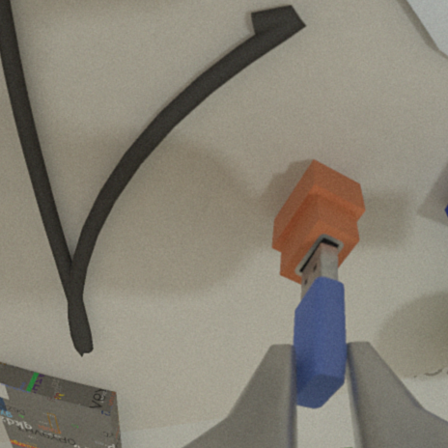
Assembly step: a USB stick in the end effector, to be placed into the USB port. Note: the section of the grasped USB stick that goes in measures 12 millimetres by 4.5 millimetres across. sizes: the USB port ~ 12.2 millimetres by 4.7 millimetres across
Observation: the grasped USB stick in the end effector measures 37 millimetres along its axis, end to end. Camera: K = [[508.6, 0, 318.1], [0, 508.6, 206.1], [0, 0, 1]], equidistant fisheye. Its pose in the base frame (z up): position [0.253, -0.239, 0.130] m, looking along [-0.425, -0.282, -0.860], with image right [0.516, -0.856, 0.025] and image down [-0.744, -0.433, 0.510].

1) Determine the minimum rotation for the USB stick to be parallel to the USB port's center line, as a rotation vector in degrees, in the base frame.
[-3, 8, 0]
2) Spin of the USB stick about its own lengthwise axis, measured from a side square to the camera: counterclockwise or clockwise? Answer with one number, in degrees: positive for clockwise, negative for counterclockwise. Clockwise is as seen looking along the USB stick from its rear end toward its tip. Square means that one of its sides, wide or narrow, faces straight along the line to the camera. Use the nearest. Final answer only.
24
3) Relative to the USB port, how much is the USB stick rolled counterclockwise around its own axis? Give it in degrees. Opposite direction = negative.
7
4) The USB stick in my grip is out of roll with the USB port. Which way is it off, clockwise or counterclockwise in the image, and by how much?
Counterclockwise, by 7°.
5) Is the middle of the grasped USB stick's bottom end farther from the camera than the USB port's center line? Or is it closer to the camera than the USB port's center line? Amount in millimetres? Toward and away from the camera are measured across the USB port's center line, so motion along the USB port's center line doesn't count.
0.1 mm farther
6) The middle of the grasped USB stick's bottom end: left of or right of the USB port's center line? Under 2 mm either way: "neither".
neither
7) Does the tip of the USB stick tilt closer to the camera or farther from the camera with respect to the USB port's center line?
closer
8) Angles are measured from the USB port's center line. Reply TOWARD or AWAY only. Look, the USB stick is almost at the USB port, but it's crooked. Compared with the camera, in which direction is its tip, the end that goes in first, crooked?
TOWARD
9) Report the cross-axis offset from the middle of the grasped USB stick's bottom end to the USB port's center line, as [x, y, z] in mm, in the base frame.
[0.0, 0.1, 0.0]
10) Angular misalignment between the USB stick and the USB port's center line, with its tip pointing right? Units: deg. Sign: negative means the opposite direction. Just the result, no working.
2
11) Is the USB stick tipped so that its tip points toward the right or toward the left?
Its tip points toward the right.
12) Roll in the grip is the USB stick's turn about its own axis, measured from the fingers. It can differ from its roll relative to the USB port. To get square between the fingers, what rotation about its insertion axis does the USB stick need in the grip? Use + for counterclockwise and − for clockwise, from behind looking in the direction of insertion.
24°
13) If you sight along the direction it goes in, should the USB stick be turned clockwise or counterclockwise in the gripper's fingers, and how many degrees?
Counterclockwise, 24 degrees
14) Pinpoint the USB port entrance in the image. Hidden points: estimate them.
(318, 258)
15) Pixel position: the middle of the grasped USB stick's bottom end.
(319, 261)
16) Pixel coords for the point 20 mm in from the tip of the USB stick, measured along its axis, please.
(318, 325)
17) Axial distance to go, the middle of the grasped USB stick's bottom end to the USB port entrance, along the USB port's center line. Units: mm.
1.1 mm
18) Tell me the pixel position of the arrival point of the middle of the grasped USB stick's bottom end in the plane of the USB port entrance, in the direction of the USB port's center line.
(319, 258)
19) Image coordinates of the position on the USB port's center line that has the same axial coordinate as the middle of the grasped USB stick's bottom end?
(318, 260)
